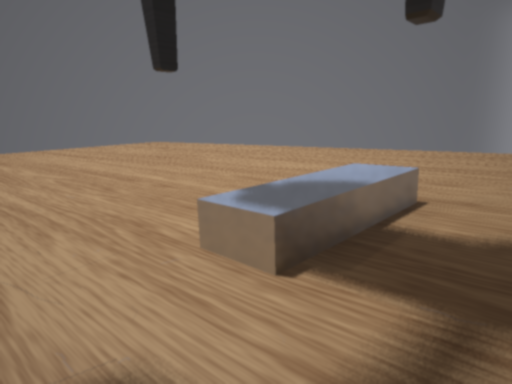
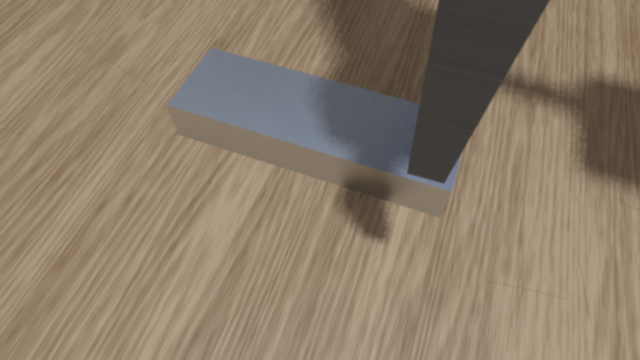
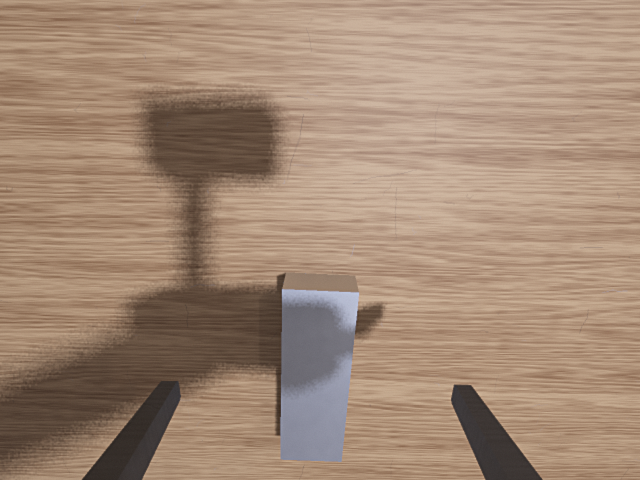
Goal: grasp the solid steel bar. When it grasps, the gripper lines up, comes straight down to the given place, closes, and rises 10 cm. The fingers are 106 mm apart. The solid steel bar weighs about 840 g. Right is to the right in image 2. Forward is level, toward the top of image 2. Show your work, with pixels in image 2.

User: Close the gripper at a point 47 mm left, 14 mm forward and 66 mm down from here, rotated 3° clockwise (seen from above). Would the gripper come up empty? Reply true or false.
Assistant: Open fingertips: [265, 230] and [354, 61]
Their height above the table: 8 mm
Way in: clear.
The fingers overlap it by 12 mm from their tips.
Width at the pads: 40 mm
Once gripped, the pads press on it head-on.
Weight: about 840 g
Center of mass: [317, 126], 1 mm horizontally from the middle of where it's gripped
The pads can hold that.
Answer: false
